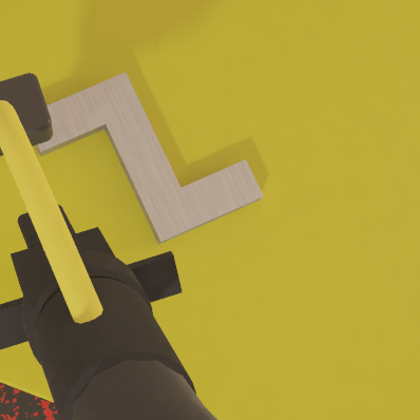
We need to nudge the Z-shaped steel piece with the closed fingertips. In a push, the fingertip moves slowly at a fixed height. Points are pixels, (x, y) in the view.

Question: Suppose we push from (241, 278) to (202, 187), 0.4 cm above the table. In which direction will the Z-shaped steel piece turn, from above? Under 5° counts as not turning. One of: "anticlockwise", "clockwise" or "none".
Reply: anticlockwise
